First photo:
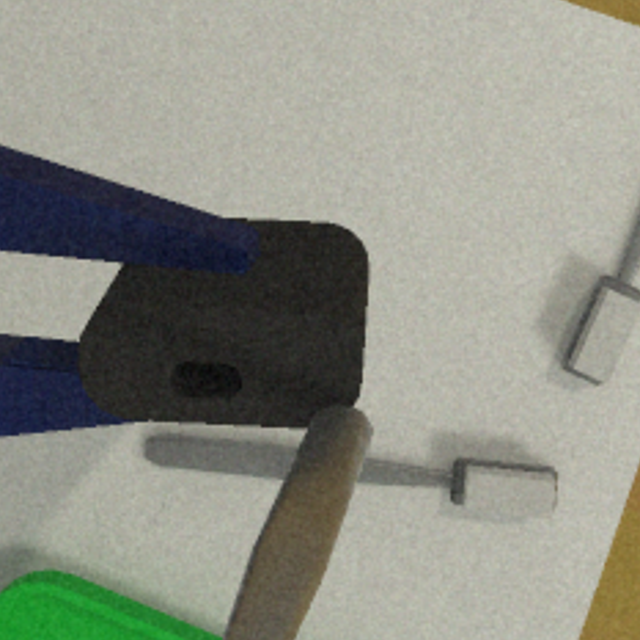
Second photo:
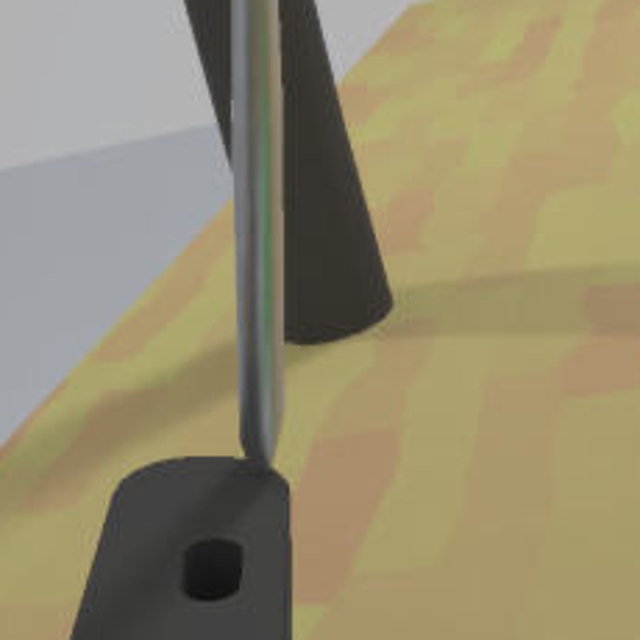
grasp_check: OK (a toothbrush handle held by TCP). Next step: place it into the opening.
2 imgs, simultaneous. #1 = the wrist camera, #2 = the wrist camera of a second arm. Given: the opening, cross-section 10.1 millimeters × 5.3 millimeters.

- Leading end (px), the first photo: x=347, y=414
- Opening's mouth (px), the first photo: x=205, y=380
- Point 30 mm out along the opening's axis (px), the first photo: x=169, y=486
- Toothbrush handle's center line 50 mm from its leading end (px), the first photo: x=263, y=623
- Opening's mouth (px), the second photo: x=212, y=568
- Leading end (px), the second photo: x=263, y=458
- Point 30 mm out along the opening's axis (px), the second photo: x=204, y=245
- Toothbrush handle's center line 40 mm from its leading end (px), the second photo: x=257, y=88
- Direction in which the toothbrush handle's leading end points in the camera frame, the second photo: [-0.01, 0.92, 0.38]
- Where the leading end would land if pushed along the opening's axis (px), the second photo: x=263, y=462
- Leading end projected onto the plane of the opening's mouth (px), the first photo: x=347, y=412
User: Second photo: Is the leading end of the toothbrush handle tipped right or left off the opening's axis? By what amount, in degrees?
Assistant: 0°
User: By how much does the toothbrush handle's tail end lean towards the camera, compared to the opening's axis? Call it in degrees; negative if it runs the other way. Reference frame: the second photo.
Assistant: +8
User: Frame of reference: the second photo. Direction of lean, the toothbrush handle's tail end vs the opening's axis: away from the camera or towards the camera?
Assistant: Towards
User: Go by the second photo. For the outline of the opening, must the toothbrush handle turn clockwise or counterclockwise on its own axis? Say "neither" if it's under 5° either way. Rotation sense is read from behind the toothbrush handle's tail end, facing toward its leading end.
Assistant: Counterclockwise
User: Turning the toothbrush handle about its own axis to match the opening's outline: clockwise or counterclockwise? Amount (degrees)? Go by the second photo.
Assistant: Counterclockwise, 8°
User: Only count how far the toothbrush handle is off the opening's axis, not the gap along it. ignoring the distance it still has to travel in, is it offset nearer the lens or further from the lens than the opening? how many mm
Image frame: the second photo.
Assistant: further from the lens, 19.6 mm
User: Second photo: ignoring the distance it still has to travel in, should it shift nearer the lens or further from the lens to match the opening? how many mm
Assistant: nearer the lens, 19.6 mm
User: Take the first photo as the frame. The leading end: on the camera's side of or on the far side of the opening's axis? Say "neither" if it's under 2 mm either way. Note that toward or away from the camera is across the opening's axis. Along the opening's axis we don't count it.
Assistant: neither
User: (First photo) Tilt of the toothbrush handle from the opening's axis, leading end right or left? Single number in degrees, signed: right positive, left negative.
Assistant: +8
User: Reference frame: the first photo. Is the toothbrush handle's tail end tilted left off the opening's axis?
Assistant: Yes
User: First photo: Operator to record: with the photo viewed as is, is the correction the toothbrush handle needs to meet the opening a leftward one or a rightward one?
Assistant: Leftward
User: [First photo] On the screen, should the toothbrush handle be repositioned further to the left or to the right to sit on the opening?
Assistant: It should be repositioned further to the left.
